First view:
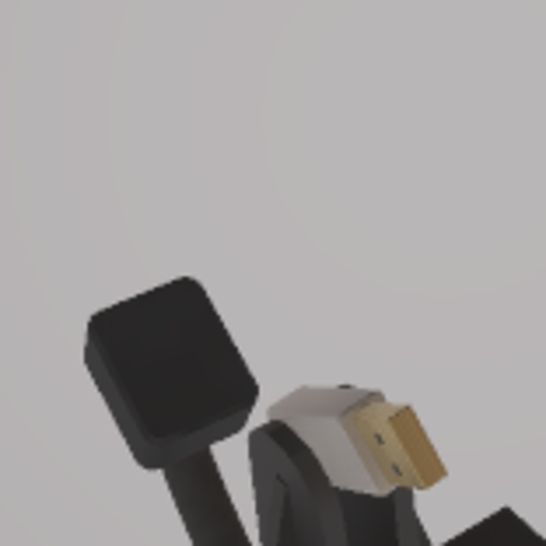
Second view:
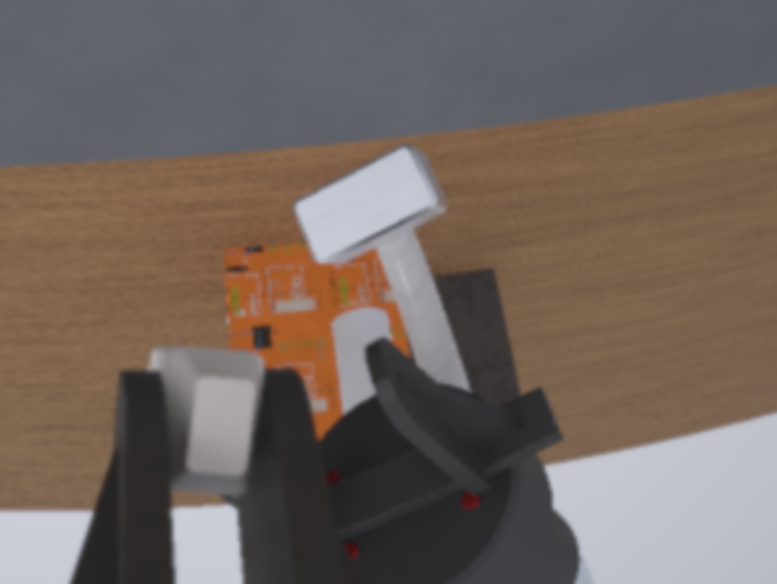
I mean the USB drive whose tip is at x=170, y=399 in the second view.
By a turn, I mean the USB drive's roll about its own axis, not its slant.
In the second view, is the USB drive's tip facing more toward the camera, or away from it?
away
